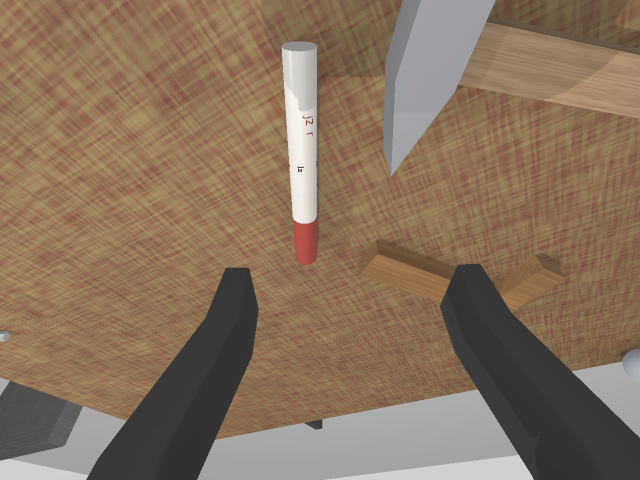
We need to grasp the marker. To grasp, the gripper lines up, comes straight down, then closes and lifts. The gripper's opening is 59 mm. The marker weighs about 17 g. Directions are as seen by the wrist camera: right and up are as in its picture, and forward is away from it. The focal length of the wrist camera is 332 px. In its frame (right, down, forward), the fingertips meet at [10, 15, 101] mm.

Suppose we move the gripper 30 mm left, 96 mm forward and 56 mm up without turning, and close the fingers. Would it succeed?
Yes.

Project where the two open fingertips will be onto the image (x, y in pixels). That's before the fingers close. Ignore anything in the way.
[236, 171] and [336, 170]
